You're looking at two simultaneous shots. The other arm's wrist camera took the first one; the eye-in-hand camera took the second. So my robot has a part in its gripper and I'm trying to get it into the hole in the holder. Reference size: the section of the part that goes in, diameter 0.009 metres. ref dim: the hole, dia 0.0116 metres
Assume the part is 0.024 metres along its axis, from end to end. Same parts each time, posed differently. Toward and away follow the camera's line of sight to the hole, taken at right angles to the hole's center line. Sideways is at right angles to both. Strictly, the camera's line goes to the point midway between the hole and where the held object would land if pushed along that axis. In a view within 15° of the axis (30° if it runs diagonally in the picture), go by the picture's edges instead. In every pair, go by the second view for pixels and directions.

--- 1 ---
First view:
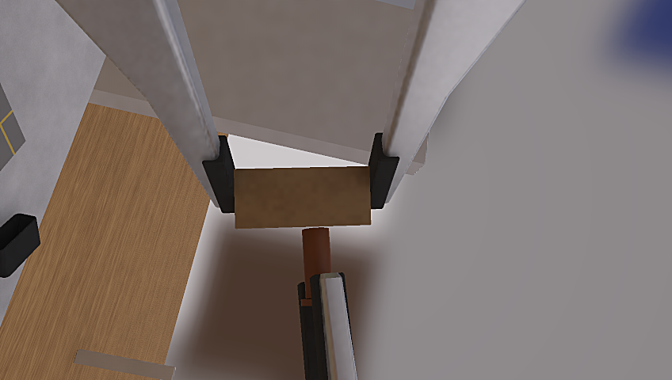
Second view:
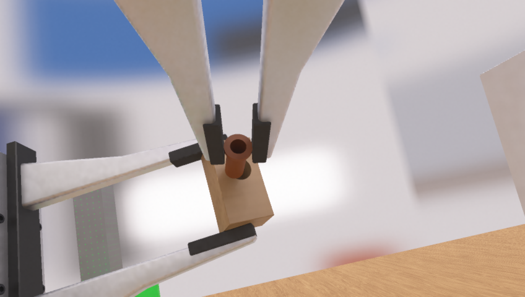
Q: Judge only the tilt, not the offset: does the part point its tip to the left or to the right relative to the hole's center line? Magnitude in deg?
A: Right, 11°
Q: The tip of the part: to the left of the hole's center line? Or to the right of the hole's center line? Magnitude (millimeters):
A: Left, 3.2 mm
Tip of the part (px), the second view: (234, 169)

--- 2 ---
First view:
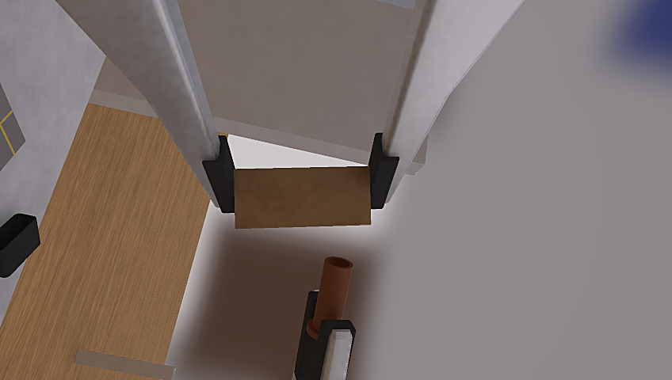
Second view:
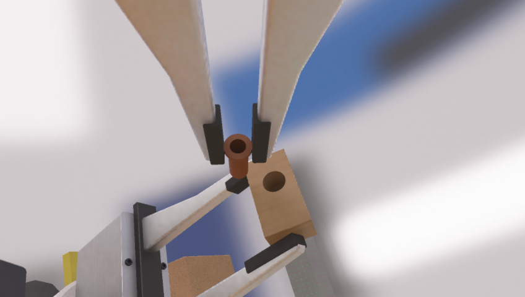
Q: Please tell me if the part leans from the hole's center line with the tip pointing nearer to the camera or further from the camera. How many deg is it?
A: Further, 14°
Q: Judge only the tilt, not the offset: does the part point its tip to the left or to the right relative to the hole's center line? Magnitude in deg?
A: Left, 13°
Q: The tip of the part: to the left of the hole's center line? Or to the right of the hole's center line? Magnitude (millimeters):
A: Left, 12.2 mm
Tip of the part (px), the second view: (238, 170)

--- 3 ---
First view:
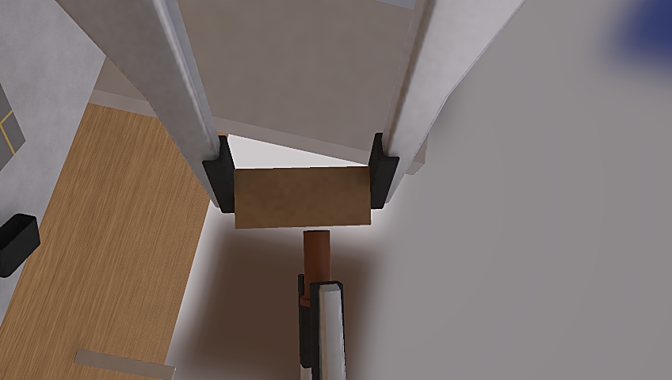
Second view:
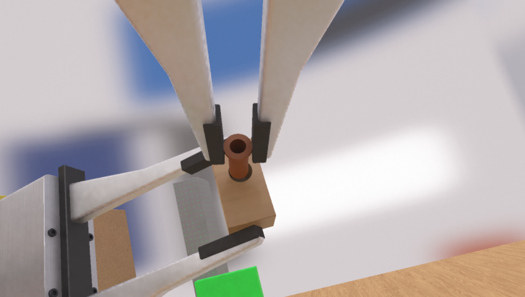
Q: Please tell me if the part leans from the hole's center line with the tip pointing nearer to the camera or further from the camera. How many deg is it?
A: 0°
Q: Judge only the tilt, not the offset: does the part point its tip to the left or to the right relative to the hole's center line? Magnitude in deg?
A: 0°
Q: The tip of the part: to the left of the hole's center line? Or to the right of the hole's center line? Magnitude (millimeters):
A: Left, 0.7 mm
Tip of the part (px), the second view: (238, 170)

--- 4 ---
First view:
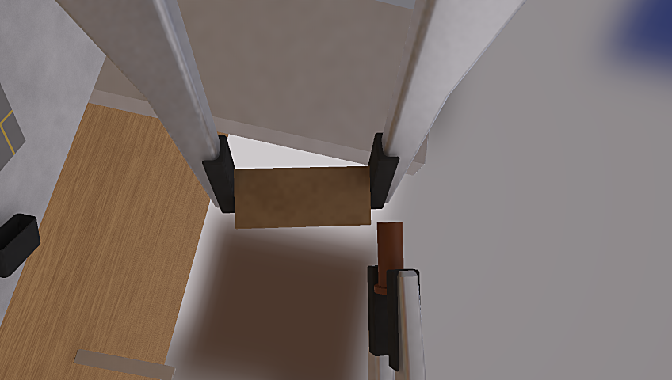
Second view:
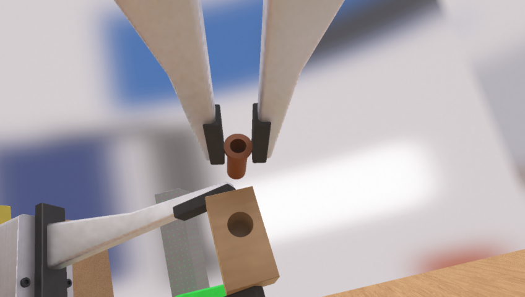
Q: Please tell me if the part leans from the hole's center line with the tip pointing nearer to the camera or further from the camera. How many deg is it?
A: 0°
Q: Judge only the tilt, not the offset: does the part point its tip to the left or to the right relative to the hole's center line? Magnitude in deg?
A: 0°
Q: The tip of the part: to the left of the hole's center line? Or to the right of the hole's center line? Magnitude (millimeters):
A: Left, 4.3 mm
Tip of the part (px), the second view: (236, 171)

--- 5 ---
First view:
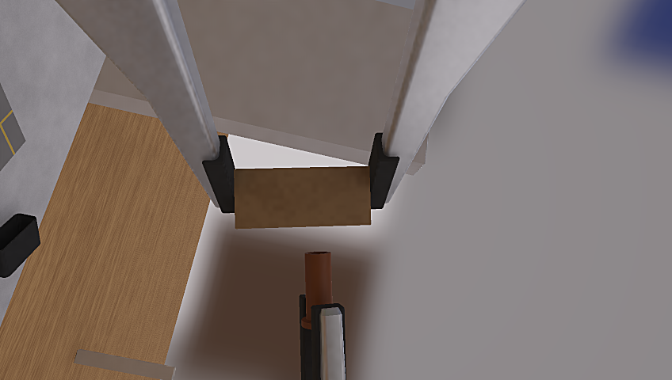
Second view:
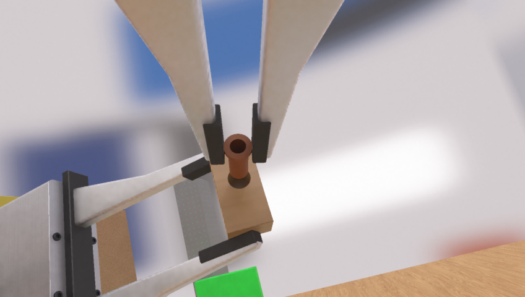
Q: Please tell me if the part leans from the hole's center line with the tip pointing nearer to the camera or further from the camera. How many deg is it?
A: 0°
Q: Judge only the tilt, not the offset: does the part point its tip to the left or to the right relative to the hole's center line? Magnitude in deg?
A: 0°
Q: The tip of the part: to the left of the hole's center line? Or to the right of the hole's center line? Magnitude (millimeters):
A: 0.0 mm
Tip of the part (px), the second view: (238, 170)

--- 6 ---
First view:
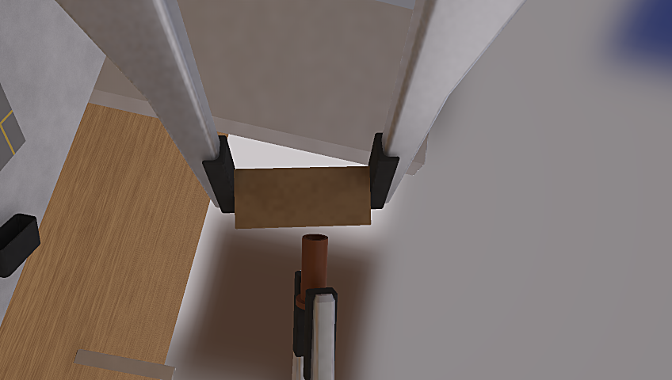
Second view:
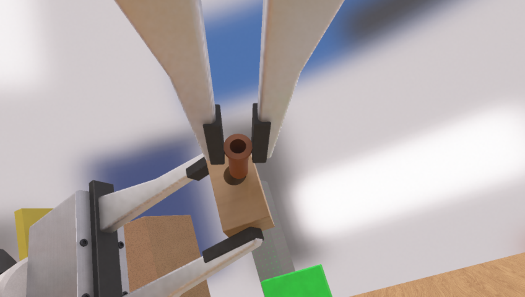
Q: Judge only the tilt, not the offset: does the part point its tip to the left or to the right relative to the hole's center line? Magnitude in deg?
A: Left, 10°
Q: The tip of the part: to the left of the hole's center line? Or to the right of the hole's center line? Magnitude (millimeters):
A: Right, 2.6 mm
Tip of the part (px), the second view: (238, 170)
